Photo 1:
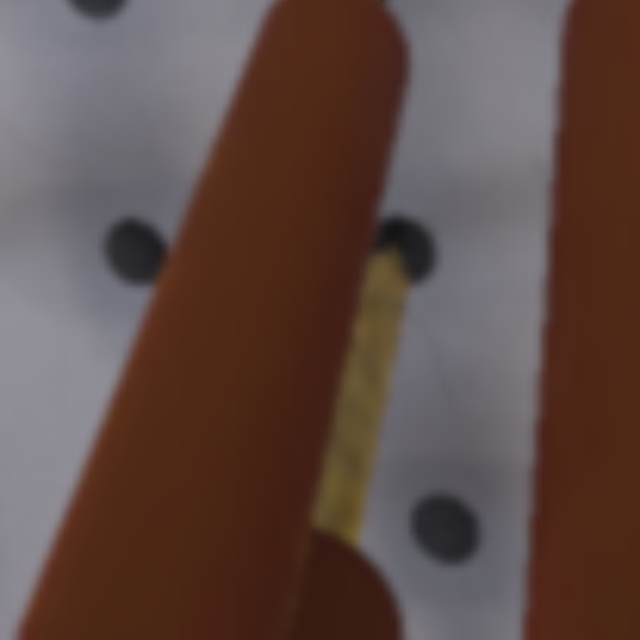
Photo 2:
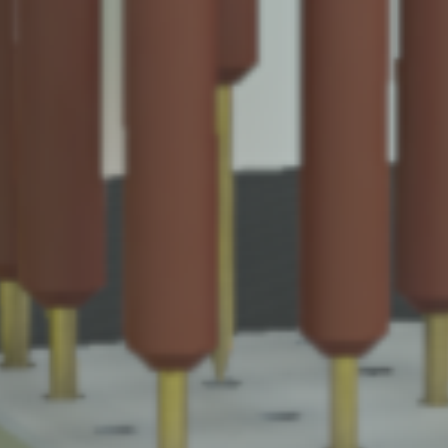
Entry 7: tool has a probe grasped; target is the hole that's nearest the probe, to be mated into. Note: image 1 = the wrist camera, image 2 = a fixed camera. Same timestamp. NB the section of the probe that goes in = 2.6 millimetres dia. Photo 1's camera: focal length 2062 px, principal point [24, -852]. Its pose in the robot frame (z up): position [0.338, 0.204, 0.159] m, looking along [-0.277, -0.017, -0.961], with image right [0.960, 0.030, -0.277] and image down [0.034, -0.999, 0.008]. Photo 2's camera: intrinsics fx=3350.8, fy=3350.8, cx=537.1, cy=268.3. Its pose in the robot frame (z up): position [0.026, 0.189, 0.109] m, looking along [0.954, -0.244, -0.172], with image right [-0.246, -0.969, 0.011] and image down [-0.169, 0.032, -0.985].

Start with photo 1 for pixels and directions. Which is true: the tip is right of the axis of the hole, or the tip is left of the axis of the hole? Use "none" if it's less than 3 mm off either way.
none
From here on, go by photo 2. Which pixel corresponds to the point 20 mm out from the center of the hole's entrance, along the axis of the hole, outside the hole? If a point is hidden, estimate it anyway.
[220, 170]
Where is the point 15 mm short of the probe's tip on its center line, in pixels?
[219, 223]
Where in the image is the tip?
[220, 383]
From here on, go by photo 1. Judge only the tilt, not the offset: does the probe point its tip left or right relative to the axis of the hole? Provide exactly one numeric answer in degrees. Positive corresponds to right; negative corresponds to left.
1
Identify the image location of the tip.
[393, 246]
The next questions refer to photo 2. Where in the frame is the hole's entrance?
[221, 383]
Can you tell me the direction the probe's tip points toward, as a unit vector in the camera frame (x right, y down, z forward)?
[-0.01, 0.98, 0.18]
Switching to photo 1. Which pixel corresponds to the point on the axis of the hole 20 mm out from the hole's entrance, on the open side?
[357, 477]
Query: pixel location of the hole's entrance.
[401, 250]
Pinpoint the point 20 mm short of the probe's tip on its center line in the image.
[343, 470]
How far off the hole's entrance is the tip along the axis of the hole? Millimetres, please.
0 mm
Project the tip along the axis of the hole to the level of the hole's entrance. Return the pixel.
[393, 245]
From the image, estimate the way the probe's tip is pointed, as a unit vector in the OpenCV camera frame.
[0.29, -0.01, 0.96]
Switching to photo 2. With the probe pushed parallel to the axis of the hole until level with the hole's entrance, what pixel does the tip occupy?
[220, 384]
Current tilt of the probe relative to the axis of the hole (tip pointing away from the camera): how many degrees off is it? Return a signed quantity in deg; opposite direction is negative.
1
